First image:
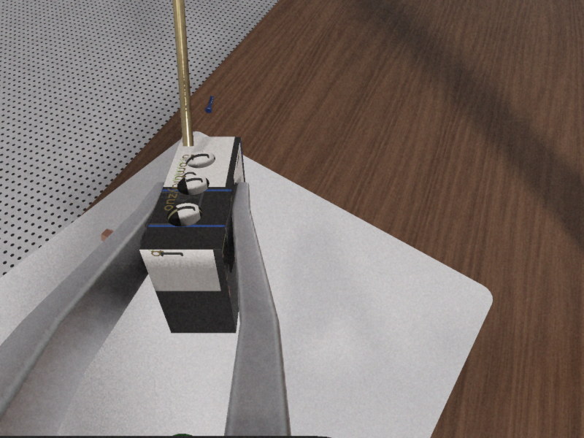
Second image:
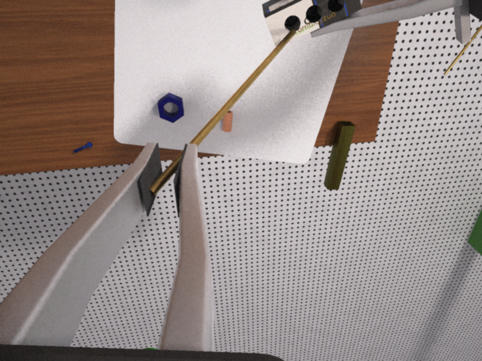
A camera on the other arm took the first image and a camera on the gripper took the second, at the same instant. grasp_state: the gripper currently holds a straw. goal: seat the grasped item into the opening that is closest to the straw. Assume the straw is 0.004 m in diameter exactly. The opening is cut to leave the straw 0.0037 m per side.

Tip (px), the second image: (293, 32)
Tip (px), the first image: (188, 146)
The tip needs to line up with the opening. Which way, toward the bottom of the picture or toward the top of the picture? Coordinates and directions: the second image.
Up
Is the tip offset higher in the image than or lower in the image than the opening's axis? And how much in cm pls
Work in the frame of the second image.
0.44 cm lower
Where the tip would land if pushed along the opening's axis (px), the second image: (292, 30)
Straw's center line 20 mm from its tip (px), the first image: (184, 90)
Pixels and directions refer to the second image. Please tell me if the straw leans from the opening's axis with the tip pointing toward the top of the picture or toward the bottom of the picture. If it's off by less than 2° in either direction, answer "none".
Up
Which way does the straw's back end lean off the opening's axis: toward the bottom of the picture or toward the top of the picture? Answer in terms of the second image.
Down
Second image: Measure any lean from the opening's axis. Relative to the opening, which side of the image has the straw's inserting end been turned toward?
Right
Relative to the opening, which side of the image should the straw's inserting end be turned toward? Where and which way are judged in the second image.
Left
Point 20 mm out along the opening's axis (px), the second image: (295, 30)
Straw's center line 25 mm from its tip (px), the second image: (279, 47)
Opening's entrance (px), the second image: (292, 24)
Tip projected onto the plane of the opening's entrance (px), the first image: (190, 157)
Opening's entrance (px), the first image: (200, 159)
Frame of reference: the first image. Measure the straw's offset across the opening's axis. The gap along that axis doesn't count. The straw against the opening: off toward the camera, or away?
away
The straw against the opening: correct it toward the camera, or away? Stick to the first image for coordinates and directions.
toward the camera
